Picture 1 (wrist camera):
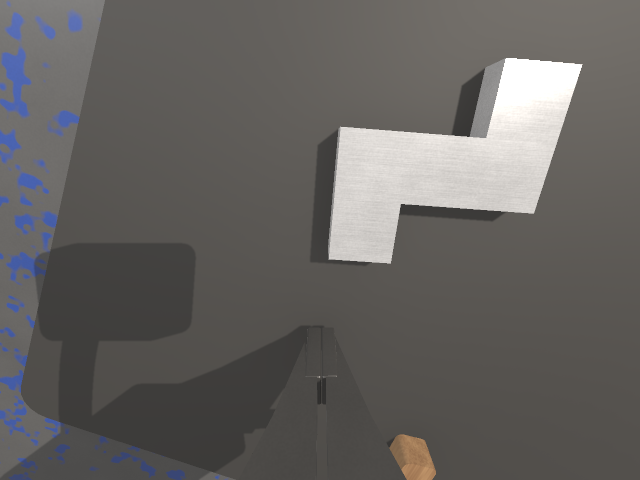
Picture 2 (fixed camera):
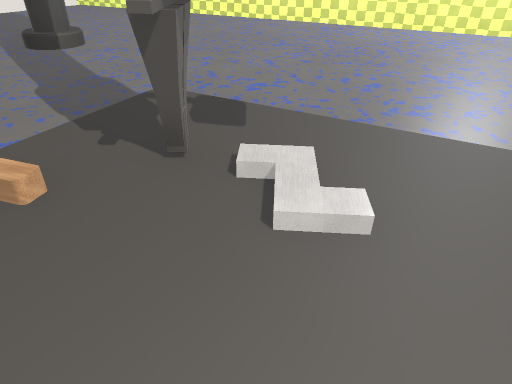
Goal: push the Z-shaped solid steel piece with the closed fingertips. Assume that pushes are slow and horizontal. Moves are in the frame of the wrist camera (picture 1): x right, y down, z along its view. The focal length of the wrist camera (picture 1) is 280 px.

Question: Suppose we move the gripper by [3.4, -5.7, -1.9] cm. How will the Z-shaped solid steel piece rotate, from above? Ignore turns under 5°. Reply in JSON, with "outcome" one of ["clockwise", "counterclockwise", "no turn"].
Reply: {"outcome": "no turn"}

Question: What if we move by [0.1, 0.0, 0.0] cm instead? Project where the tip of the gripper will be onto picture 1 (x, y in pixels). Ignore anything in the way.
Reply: [323, 339]

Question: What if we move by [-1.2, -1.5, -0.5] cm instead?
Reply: [295, 310]

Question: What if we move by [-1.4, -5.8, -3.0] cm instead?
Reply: [283, 209]
